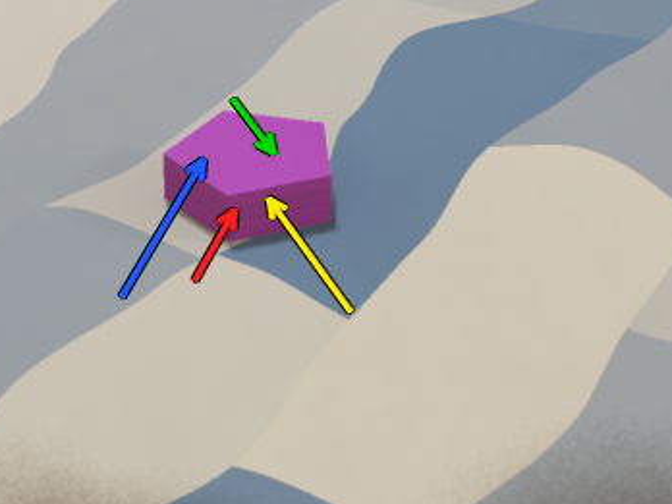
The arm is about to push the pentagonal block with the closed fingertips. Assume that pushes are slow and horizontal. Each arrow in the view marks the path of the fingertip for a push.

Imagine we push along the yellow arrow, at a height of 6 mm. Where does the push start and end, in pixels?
From (349, 310) to (269, 199)

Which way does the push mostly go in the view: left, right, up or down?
up

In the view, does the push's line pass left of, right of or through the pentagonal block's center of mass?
Through it

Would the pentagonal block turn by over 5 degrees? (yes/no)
no
